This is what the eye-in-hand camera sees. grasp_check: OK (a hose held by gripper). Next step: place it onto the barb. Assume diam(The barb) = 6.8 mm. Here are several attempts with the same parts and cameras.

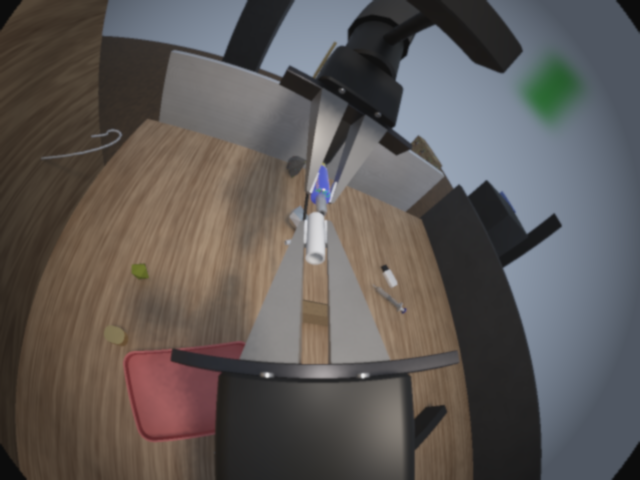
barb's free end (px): [321, 213]

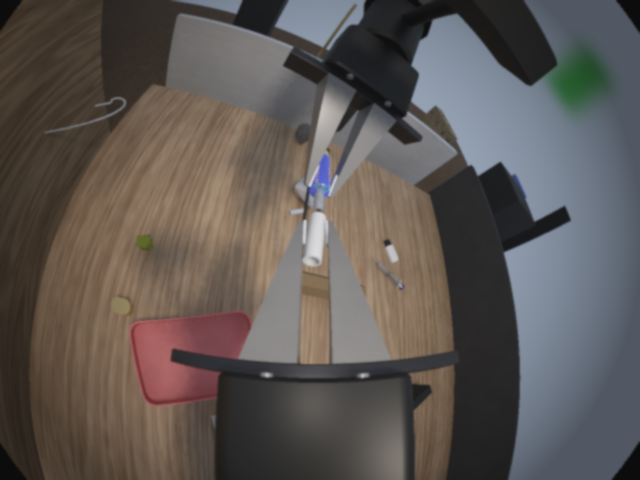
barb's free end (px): [318, 211]

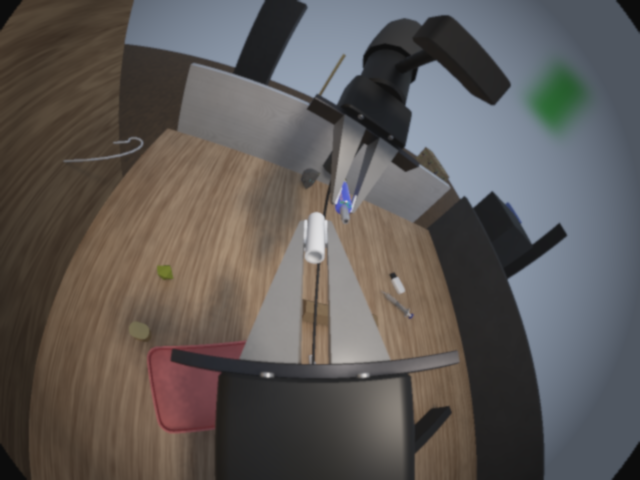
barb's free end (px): [345, 221]

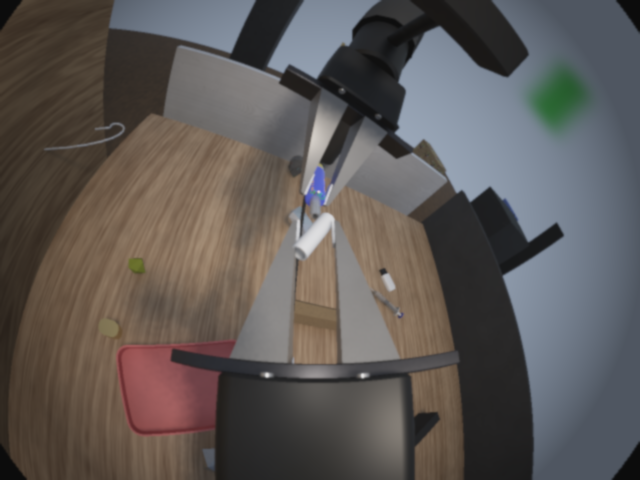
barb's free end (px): [315, 216]

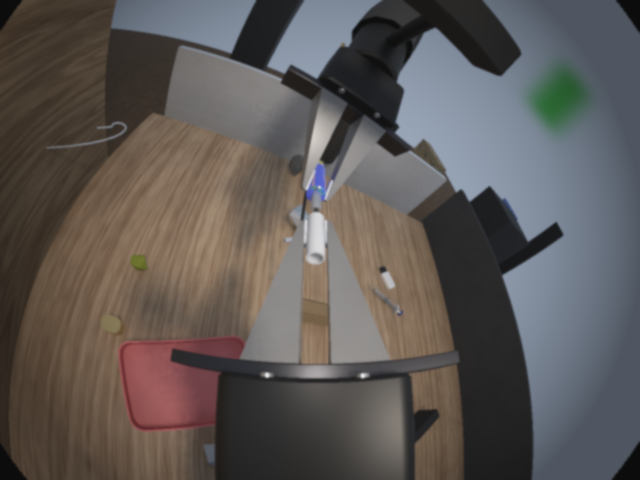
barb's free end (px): [315, 210]

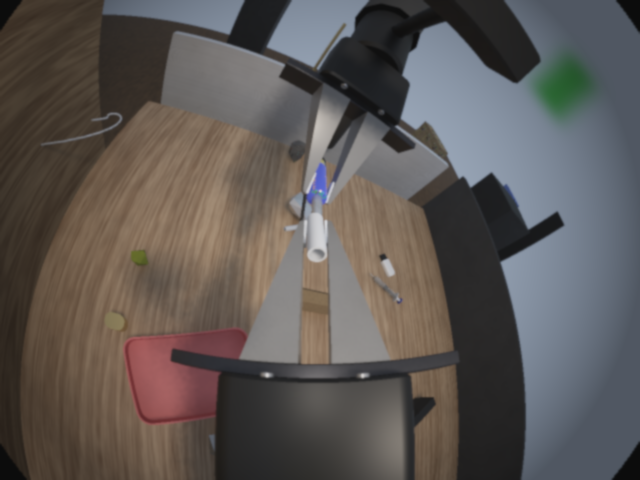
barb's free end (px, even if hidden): [316, 216]

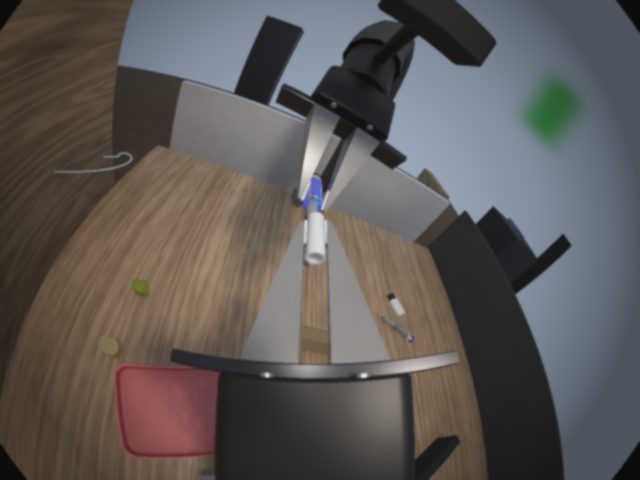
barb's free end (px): [311, 217]

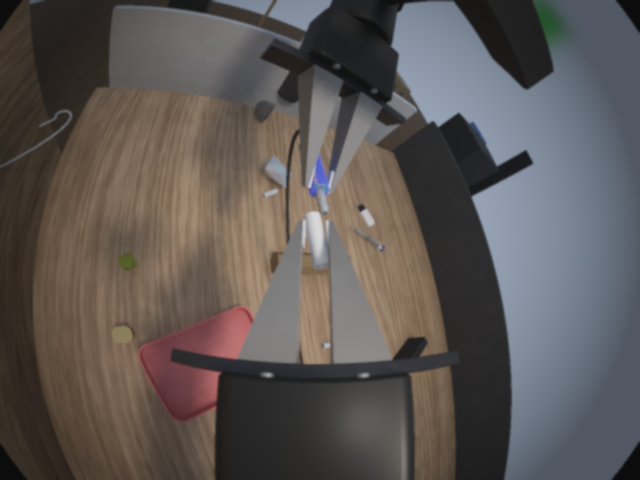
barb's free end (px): [324, 213]
